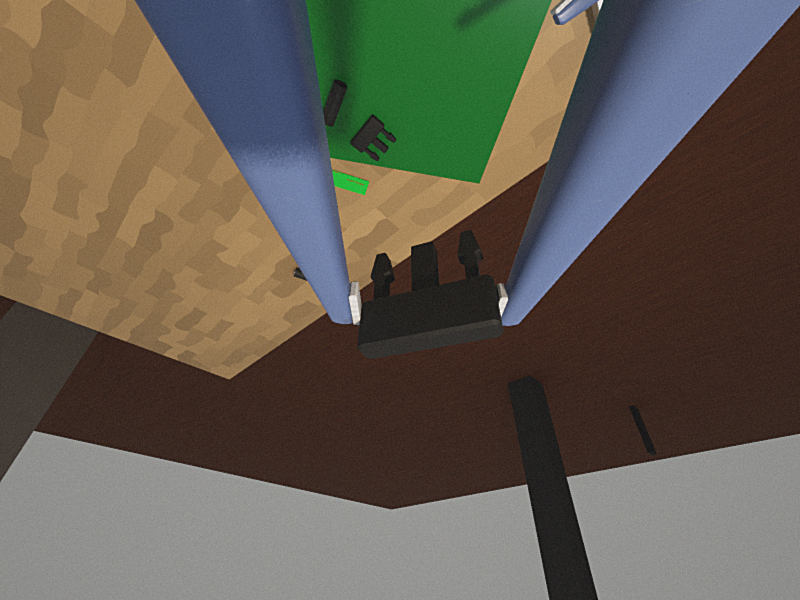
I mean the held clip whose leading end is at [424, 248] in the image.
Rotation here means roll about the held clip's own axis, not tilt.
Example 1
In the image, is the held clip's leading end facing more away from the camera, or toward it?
Away
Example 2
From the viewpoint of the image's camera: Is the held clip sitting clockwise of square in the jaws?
No
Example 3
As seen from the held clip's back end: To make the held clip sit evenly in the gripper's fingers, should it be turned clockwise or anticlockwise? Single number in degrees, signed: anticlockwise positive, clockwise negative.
-21
